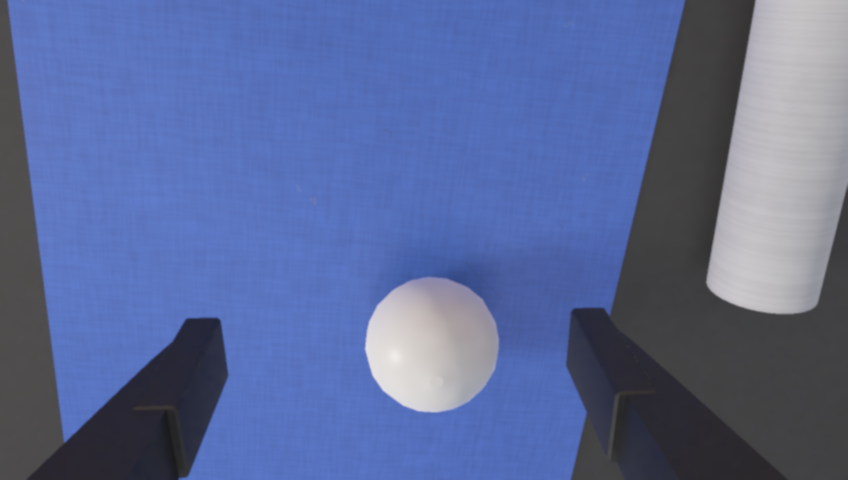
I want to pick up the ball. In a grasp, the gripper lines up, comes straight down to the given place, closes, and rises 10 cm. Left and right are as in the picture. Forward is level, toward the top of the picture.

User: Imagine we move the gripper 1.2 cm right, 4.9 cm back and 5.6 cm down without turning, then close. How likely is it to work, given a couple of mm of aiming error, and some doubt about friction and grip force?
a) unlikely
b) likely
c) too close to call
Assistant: a

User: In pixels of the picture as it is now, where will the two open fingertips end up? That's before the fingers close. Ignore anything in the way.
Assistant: (313, 383) and (549, 376)
